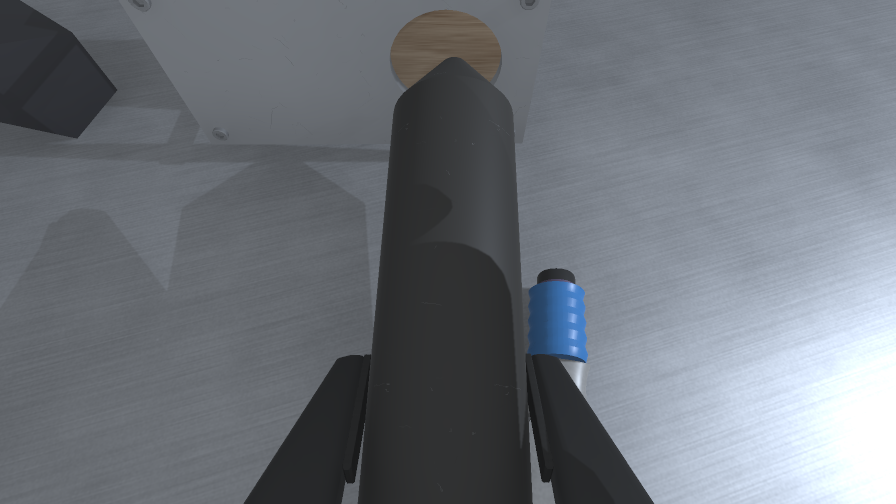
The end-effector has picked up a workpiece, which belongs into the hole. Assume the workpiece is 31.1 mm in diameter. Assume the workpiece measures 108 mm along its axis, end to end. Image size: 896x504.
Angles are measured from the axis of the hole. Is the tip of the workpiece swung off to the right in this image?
Yes.

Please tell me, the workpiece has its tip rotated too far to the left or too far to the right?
Too far to the right.

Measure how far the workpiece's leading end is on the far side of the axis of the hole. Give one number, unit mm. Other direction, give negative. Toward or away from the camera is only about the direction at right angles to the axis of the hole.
-0.3

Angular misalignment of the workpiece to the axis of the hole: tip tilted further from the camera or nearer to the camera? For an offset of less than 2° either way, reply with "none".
Nearer

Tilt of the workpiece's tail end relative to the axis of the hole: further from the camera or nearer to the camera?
Further

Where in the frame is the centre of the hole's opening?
(445, 64)

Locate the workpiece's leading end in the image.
(454, 68)

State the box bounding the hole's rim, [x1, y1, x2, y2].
[389, 10, 501, 108]

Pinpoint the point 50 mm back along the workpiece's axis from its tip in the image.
(450, 228)

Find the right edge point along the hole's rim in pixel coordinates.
(501, 64)

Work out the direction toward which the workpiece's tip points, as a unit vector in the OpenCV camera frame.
[0.02, -0.91, 0.40]

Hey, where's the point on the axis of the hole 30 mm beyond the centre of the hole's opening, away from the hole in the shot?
(446, 143)

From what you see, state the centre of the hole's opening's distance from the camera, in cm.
13.3 cm

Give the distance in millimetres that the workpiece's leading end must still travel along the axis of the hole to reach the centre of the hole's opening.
1.8 mm

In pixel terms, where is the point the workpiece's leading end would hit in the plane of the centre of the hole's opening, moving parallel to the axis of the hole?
(454, 63)
